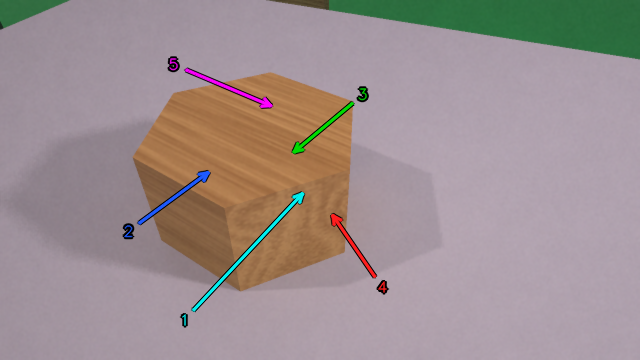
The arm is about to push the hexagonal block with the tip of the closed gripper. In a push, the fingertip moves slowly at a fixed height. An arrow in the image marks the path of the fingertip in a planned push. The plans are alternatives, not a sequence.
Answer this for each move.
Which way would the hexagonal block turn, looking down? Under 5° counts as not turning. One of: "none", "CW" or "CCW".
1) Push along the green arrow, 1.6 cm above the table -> none
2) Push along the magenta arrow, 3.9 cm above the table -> CW
